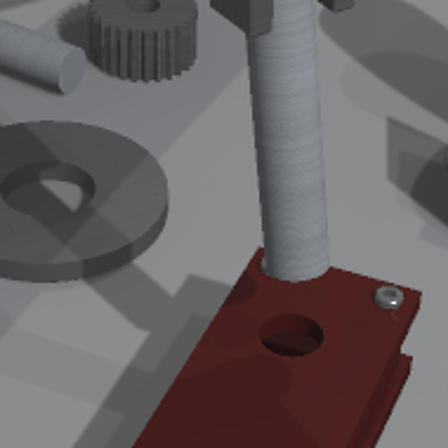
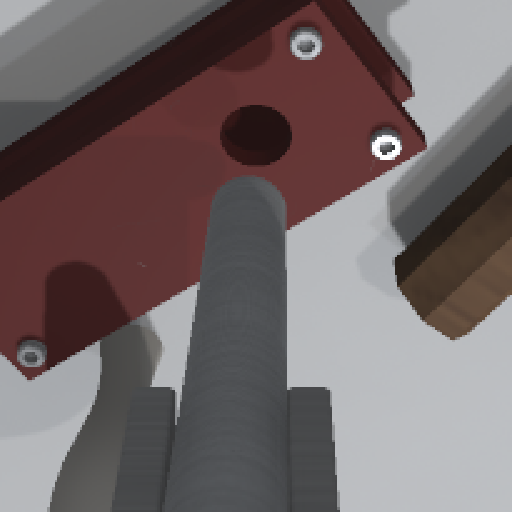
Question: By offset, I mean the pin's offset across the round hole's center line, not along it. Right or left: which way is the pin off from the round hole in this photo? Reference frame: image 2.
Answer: It's off to the left.
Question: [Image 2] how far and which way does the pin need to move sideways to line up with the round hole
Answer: 0.9 mm right
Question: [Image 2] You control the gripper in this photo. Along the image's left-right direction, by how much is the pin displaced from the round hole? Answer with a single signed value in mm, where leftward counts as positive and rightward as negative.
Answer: +0.9 mm
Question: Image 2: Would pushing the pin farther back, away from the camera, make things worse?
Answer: Yes
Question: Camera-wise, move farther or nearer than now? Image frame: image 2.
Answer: Nearer
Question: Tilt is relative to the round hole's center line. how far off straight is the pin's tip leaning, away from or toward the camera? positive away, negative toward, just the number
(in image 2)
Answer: +12°
